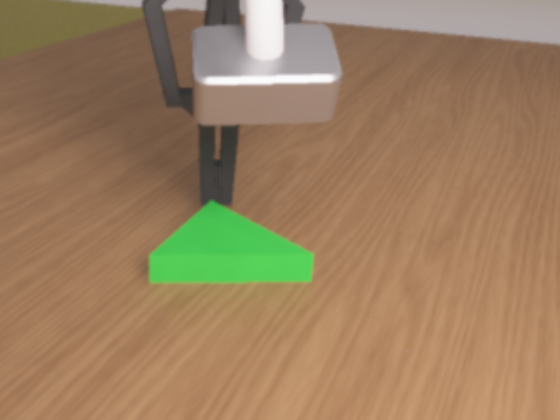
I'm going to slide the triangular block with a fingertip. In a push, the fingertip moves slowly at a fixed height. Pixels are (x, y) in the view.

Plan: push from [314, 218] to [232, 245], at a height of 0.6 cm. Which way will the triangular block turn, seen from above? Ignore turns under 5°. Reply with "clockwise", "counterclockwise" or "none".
none
